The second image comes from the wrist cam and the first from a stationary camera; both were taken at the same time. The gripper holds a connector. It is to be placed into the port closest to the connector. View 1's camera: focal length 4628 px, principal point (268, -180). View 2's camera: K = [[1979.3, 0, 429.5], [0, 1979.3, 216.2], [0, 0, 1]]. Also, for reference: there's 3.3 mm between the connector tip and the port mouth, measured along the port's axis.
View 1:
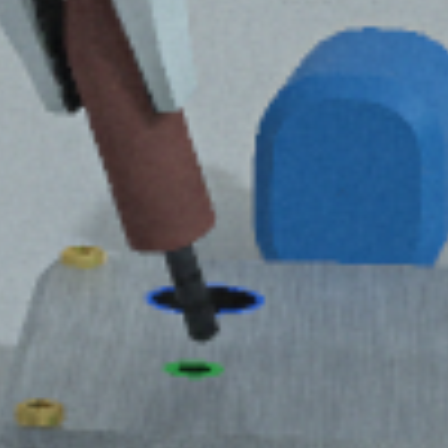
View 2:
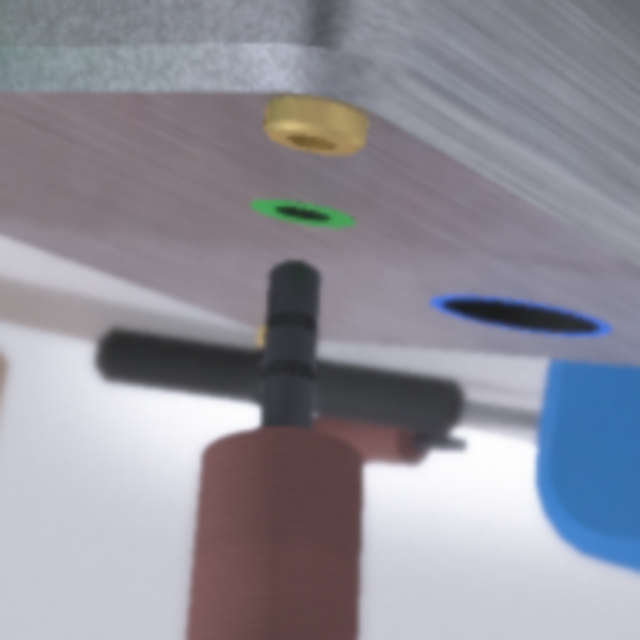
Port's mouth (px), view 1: (193, 369)
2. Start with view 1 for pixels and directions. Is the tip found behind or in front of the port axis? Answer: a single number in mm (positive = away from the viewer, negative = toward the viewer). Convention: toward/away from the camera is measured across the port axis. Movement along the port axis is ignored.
1.9
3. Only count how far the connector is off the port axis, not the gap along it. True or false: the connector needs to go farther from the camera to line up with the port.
False
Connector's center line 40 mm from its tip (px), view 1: (106, 25)
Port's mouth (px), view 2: (302, 213)
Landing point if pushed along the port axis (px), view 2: (304, 220)
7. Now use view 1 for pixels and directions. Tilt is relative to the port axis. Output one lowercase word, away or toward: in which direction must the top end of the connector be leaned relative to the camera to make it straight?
away
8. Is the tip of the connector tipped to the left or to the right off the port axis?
Right
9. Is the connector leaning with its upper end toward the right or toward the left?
Its upper end is leaning toward the left.
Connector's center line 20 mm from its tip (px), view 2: (277, 552)
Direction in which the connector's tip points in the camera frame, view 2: [0.02, -0.85, 0.53]
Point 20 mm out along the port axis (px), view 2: (248, 517)
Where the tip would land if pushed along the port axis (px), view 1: (205, 365)
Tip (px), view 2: (295, 269)
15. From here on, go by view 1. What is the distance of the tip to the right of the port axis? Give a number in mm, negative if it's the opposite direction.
1.3
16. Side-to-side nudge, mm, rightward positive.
-1.3 mm
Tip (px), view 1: (205, 336)
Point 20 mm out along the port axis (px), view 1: (197, 196)
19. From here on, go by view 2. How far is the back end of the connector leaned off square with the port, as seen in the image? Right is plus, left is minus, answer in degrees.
6°
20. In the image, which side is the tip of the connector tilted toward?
Left
